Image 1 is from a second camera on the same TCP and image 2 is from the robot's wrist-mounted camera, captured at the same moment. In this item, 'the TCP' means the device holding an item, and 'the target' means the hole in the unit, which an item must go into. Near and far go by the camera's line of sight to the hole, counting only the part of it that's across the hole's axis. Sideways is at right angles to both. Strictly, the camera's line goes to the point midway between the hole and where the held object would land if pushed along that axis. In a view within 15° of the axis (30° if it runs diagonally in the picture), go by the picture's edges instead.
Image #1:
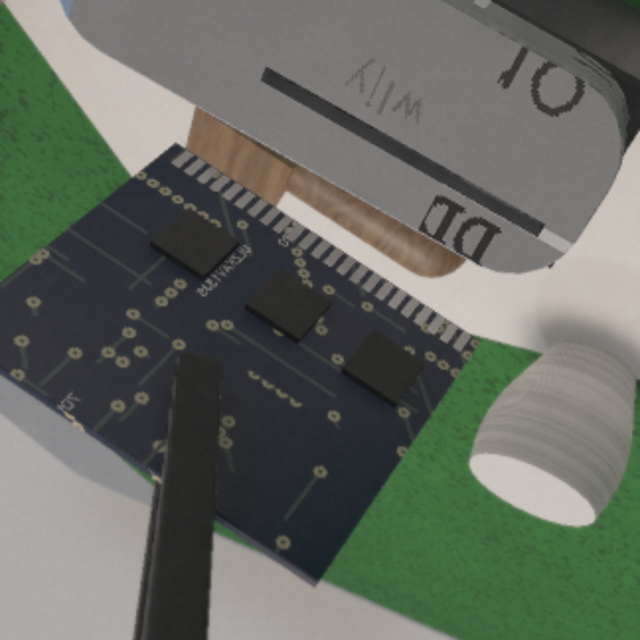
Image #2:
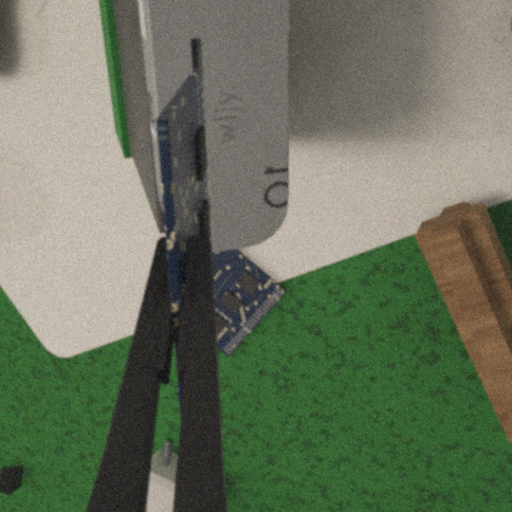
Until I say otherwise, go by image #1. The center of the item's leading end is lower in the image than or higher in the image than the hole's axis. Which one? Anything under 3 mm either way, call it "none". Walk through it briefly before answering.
Leading end at (325, 243), hole at (402, 152)
Gap along the axis ≈ 30.1 mm
Pushed straight in, it lands at (381, 180)
Its miss has a component of 30.2 px down in the image
Scale that way ≈ 6.43 px/mm
Offset = 30.2 / 6.43 = 4.7 mm
=> lower

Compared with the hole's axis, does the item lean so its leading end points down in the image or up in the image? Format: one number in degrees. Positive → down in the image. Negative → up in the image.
-13

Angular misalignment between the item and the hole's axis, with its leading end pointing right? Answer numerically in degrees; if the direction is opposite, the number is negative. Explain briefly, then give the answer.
Leading end at (325, 243)
30 mm back along its center line: (200, 378)
If it were straight, that would be at (244, 335)
The difference has a component of 53.5 px left
At about 8.44 px/mm, that's 53.5 / 8.44 = 6.3 mm
Its rear end leans asin(6.3 / 30) = 12° that way, so its leading end points right
=> 12

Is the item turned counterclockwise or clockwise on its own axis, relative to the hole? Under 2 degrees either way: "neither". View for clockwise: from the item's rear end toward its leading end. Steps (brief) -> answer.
Across its leading end, its midline runs from (178, 148) to (475, 341)
Matched to the hole, that would run from (178, 149) to (476, 340)
So it's rolled about 1° clockwise
=> neither

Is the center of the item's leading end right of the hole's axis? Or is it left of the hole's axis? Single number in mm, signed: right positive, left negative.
-3.2

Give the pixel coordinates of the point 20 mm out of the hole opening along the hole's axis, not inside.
(368, 189)

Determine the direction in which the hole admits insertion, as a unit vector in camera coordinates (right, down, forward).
[0.28, -0.49, 0.82]

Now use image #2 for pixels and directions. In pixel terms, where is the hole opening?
(202, 144)

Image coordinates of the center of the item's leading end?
(205, 191)

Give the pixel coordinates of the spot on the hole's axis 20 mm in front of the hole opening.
(220, 174)

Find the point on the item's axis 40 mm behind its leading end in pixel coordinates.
(178, 272)

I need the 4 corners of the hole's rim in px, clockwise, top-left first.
(190, 38), (201, 38), (212, 234), (203, 235)

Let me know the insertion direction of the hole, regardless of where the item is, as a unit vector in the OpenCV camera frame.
[-0.30, -0.50, 0.81]

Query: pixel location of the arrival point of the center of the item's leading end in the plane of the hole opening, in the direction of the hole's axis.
(179, 143)
